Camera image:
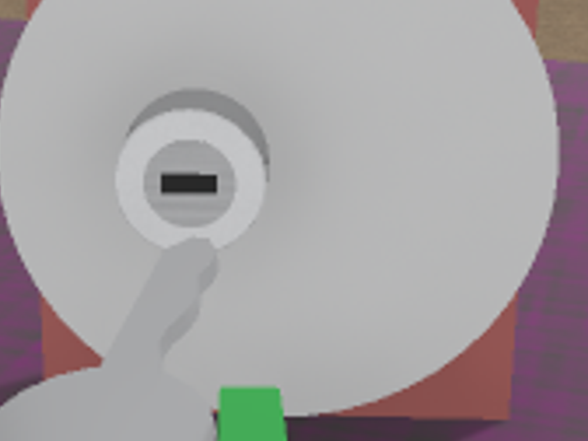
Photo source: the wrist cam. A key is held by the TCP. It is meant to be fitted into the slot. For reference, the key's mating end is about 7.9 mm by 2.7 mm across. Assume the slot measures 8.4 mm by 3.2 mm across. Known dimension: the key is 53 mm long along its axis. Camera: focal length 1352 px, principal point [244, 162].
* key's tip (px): [202, 246]
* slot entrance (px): [189, 184]
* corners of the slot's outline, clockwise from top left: [161, 173], [217, 174], [217, 194], [161, 193]
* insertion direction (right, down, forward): [0.04, -0.31, 0.95]
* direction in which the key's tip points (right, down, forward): [0.27, -0.52, 0.81]
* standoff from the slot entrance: 28 mm
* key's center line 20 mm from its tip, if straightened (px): [189, 310]
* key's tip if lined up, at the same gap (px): [171, 255]
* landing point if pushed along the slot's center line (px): [216, 175]
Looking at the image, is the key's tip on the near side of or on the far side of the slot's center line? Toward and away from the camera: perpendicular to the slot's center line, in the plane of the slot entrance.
near side
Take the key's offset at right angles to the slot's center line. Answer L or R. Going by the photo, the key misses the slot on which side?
R
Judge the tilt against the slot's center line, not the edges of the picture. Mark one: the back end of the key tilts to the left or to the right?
left
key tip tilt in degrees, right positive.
10
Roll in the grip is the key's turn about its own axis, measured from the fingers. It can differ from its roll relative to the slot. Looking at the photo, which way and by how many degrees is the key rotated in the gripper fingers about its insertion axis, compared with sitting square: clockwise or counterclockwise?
counterclockwise, 8°
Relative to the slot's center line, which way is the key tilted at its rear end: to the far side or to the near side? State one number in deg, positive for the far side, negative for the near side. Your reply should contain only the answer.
+17
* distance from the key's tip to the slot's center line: 4 mm
